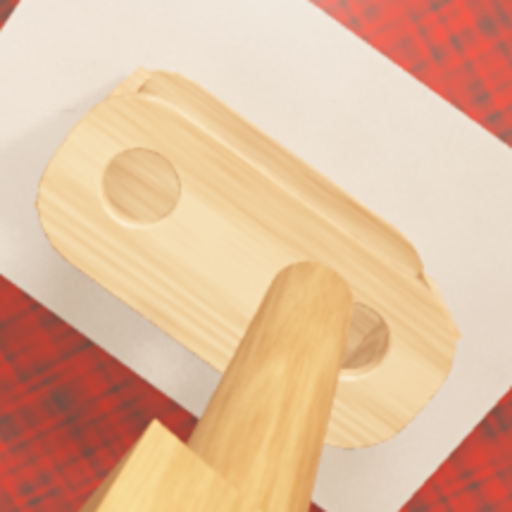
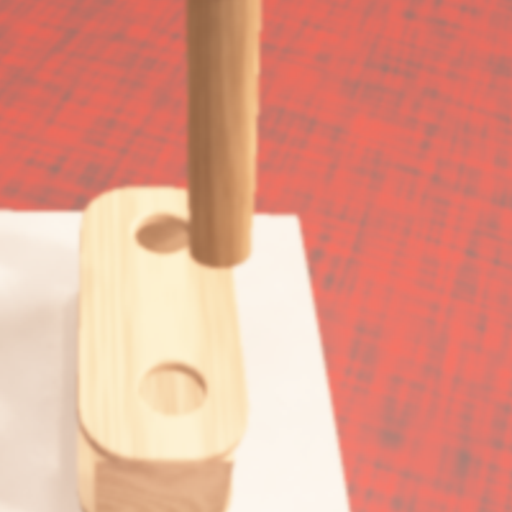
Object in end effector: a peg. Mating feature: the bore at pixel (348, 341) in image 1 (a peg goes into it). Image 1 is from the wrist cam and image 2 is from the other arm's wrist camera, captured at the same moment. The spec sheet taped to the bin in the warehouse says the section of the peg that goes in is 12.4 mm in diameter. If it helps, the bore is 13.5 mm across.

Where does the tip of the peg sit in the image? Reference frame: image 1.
(310, 302)
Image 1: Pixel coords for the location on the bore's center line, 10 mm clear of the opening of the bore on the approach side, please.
(354, 369)
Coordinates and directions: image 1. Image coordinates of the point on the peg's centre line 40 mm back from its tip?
(258, 443)
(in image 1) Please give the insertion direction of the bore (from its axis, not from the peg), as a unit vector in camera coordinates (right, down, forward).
[0.12, -0.16, 0.98]
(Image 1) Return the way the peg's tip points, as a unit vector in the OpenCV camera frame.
[0.29, -0.12, 0.95]
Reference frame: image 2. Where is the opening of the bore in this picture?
(171, 387)
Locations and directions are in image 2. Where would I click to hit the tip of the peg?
(219, 250)
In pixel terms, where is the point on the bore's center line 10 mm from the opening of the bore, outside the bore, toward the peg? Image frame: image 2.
(175, 355)
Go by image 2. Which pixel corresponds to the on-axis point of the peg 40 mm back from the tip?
(222, 63)
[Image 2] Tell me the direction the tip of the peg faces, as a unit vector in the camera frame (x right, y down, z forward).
[0.01, 0.77, 0.64]
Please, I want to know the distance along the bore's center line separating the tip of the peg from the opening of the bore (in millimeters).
22.9 mm
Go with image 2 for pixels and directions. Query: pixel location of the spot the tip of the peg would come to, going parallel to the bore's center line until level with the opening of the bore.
(209, 327)
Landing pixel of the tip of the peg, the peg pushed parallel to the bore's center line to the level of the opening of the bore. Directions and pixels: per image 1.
(304, 249)
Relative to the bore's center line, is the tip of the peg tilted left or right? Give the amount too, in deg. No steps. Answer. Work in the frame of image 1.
Right, 9°
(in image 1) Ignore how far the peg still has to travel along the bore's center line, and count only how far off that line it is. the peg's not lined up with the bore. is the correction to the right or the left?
to the right
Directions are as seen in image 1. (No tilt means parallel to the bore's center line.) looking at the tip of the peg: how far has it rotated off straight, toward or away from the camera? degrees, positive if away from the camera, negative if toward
+4°
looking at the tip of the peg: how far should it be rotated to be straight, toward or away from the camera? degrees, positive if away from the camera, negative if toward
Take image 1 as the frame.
-4°
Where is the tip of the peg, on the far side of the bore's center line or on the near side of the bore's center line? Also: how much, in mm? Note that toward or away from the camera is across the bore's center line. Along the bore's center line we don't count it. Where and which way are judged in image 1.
Near side, 17.4 mm
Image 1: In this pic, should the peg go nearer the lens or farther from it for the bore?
Farther
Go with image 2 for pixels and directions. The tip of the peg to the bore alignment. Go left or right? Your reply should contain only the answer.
Left
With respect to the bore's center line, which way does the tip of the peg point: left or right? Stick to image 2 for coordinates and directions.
Right
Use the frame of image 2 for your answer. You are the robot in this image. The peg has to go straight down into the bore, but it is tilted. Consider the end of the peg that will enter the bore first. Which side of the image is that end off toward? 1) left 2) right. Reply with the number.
2
